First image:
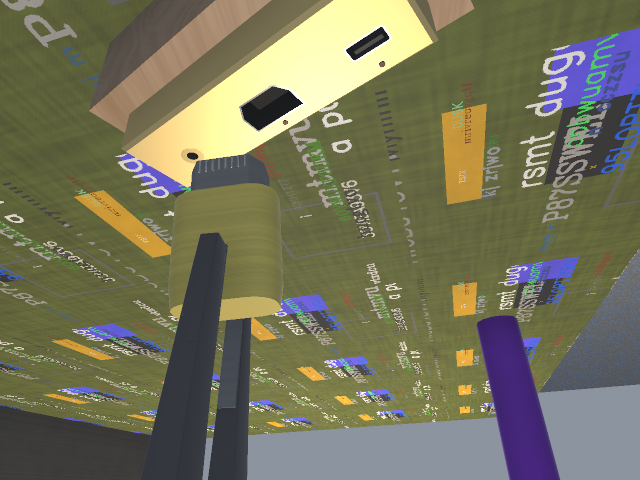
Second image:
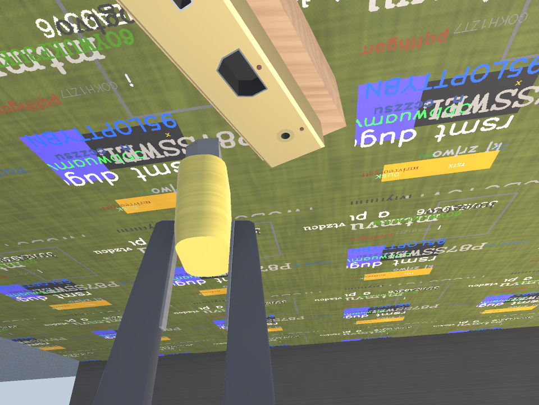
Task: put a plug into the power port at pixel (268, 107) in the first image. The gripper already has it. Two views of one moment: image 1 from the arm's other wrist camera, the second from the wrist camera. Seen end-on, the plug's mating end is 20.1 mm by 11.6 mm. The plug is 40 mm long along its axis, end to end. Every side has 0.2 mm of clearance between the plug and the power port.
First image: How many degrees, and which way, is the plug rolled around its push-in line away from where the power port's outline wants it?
30° clockwise.
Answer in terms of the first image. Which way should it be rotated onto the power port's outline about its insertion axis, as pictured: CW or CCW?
CCW
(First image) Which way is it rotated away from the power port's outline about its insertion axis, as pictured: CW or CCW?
CW
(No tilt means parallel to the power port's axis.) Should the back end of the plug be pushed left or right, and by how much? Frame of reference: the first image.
Left, 3°
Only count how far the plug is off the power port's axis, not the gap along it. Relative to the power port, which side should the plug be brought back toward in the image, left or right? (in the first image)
Right
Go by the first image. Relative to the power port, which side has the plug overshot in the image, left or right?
Left
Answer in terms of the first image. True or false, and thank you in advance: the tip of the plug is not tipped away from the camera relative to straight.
True
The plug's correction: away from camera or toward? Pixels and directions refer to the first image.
Away from the camera.
